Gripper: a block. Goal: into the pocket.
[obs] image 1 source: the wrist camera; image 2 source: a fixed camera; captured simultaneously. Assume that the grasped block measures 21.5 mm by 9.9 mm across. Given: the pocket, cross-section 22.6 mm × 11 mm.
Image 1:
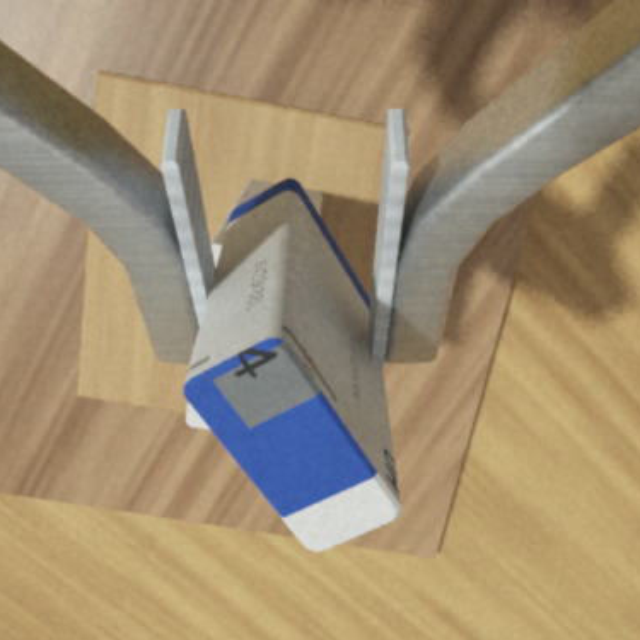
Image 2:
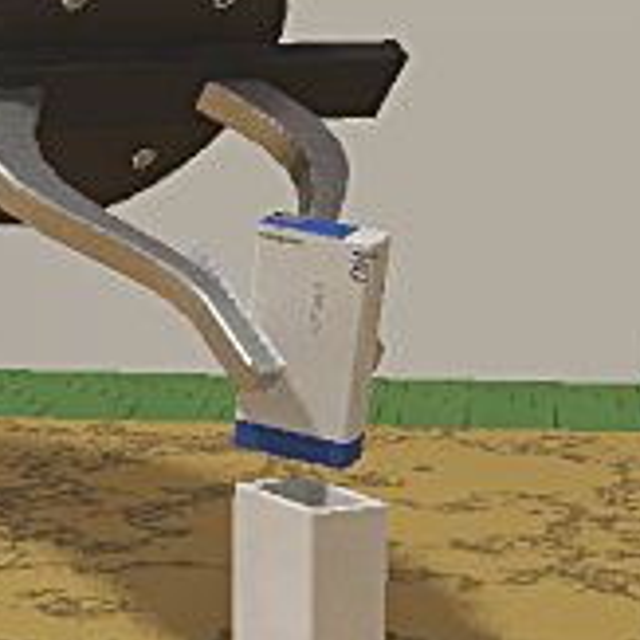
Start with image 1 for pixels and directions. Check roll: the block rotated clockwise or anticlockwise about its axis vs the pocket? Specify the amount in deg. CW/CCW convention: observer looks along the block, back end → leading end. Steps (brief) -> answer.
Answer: Across its leading end, its midline runs from (274, 280) to (335, 247)
Matched to the pocket, that would run from (269, 258) to (339, 270)
So it's rolled about 40° anticlockwise
Answer: Anticlockwise, 40°

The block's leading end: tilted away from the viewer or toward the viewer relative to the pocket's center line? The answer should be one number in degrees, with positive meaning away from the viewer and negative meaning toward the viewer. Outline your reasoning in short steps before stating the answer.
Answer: Leading end at (305, 264)
30 mm back along its center line: (300, 389)
If it were straight, that would be at (298, 340)
The difference has a component of 49.1 px away from the viewer
At about 9.91 px/mm, that's 49.1 / 9.91 = 5.0 mm
Its back end leans asin(5.0 / 30) = 10° that way, so its leading end points toward the viewer
Answer: -10

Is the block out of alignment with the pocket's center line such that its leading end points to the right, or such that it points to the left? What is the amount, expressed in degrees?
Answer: Left, 2°

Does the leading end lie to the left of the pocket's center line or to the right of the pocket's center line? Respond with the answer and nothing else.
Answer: Right

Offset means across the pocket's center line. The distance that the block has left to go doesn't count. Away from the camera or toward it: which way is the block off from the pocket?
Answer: toward

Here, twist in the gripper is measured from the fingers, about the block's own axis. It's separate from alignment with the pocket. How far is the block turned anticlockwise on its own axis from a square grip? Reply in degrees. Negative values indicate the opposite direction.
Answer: 30
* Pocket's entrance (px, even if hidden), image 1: (250, 347)
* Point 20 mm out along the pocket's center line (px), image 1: (236, 404)
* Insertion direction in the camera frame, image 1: [0.00, -0.40, 0.92]
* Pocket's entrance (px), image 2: (309, 494)
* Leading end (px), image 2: (296, 452)
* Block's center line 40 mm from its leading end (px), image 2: (325, 231)
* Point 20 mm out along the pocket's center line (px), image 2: (311, 378)
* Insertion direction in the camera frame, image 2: [-0.02, 0.99, 0.12]
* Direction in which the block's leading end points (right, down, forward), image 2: [-0.13, 0.96, 0.24]
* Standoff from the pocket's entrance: 4.4 mm
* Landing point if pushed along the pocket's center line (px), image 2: (296, 477)
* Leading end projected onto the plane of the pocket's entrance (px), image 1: (305, 256)
